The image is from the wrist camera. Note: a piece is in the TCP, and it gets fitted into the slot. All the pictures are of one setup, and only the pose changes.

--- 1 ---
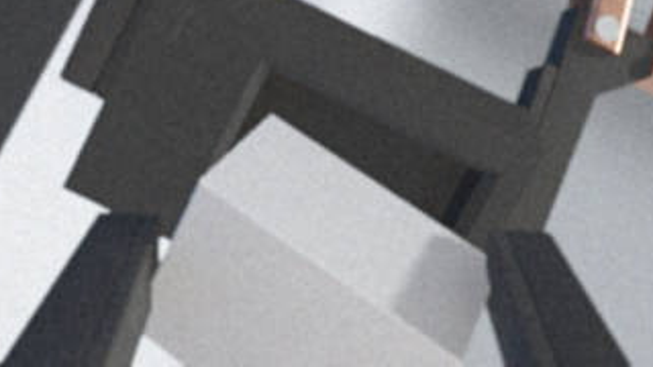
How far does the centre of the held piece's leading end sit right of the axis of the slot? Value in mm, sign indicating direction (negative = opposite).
1.3

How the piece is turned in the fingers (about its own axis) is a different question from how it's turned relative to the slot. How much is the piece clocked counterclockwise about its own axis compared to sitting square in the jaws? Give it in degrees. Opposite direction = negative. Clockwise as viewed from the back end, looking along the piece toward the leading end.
-24

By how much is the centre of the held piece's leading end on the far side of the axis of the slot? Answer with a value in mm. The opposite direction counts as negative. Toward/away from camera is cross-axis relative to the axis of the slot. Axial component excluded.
-2.3

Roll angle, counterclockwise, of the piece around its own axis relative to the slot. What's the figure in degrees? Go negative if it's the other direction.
0

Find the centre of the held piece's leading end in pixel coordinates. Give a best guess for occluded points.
(347, 252)

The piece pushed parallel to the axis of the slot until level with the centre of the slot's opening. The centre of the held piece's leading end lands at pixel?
(351, 178)

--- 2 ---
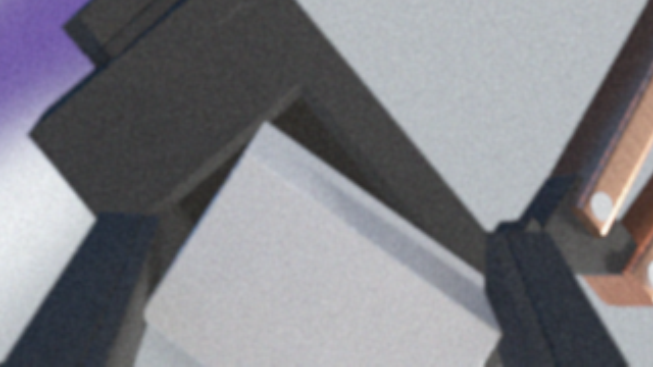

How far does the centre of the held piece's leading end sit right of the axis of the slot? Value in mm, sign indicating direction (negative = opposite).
0.6

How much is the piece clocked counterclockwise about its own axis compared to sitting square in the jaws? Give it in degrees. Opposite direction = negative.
-31

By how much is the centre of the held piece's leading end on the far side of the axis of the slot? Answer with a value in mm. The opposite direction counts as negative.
-0.4

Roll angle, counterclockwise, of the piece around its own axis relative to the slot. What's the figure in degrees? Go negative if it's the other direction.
16

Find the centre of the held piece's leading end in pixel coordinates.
(327, 268)

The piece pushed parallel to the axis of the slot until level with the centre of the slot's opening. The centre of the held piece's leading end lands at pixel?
(323, 253)

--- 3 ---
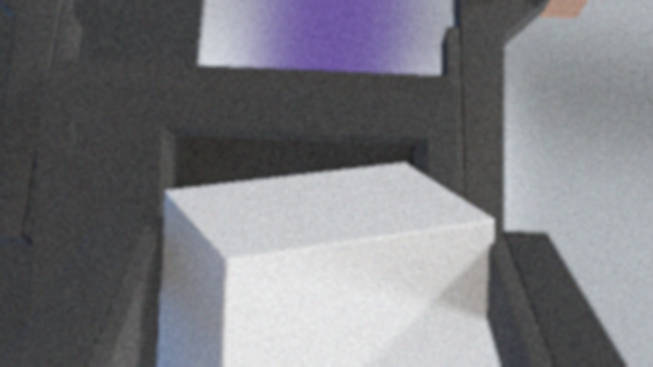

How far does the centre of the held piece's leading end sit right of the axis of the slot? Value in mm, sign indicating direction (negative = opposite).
-0.3

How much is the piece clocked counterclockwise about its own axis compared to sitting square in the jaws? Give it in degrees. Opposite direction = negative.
0

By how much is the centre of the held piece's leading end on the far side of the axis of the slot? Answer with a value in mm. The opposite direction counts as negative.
-2.4

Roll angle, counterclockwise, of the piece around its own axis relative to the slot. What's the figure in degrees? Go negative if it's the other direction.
0

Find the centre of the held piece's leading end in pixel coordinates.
(286, 259)

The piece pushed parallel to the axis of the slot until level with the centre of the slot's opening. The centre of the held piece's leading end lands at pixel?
(291, 208)

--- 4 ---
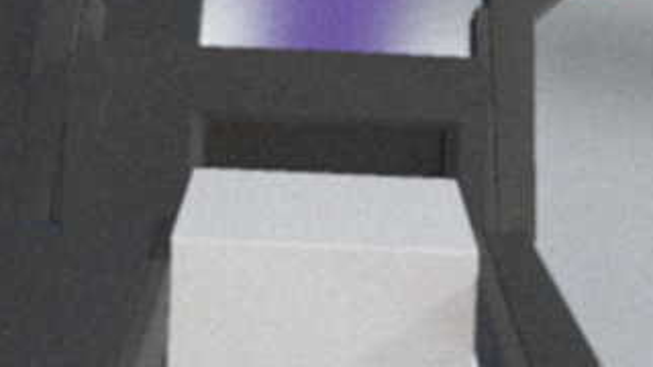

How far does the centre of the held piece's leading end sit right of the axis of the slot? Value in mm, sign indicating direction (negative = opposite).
0.0

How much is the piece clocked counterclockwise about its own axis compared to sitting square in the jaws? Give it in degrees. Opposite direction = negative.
0

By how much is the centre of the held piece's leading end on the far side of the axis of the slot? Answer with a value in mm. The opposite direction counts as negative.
0.0

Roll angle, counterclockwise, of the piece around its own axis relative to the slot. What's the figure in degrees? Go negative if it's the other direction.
0

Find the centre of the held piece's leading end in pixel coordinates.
(321, 255)

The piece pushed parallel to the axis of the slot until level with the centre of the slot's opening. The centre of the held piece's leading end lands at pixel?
(322, 206)

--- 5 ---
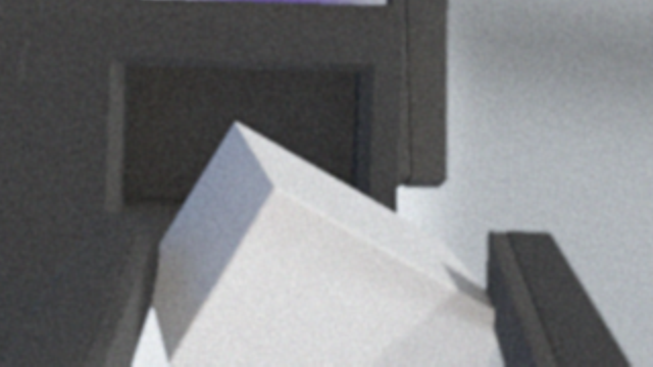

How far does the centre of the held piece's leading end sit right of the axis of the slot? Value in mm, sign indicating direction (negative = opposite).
8.5

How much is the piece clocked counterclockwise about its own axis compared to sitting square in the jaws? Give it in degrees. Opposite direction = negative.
-31

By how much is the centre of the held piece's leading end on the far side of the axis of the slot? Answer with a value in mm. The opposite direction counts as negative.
7.2

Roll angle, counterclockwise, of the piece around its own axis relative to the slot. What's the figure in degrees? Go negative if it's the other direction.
-31

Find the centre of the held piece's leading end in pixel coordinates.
(297, 254)

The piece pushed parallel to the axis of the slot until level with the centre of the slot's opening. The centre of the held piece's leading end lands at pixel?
(293, 193)

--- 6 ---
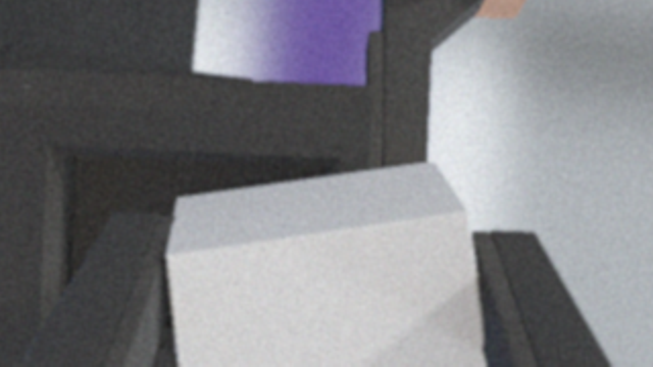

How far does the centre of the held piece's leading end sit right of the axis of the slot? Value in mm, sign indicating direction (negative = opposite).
18.4

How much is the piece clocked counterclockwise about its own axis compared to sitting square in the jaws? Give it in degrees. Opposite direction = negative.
9

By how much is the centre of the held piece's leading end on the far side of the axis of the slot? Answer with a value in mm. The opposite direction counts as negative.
-3.2

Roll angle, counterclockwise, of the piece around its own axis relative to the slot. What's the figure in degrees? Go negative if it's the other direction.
9

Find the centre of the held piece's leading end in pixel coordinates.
(317, 262)

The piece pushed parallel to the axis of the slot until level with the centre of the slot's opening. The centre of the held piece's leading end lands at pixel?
(317, 249)

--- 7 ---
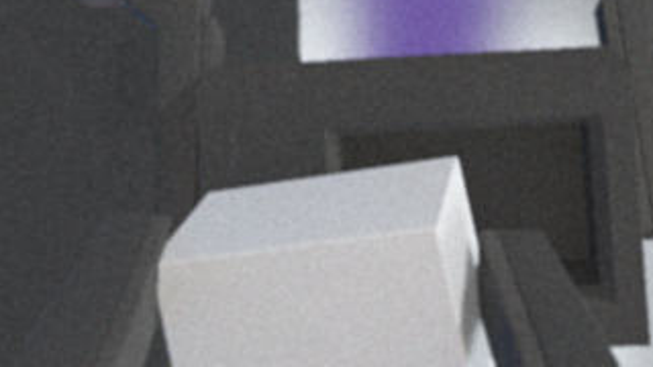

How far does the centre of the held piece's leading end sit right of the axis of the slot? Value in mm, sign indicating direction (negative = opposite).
-17.8

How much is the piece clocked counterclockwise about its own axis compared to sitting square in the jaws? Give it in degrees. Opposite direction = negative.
15

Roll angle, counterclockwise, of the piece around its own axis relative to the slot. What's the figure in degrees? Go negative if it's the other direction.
9

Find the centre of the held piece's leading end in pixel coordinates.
(347, 255)

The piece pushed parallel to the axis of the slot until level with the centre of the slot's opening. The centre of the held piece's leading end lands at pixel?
(352, 214)

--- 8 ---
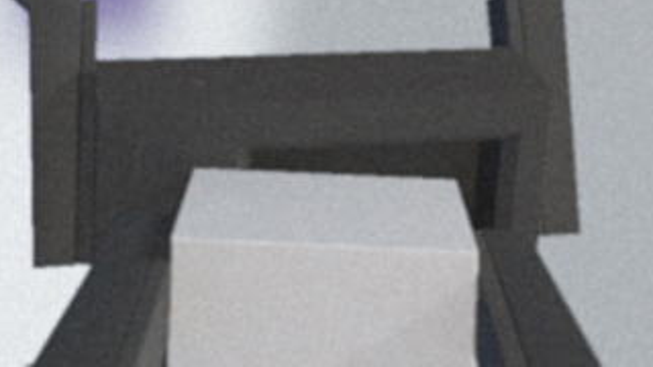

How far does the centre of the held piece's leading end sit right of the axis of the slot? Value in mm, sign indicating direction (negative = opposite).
-8.8

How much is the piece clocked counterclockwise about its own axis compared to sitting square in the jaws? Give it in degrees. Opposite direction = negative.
0

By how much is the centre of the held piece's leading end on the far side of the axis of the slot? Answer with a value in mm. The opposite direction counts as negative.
-3.6

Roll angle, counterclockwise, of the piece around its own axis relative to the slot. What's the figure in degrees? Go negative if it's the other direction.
0

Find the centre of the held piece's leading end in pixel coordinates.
(321, 255)

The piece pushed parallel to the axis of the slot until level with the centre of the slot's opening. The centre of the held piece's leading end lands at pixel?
(313, 231)
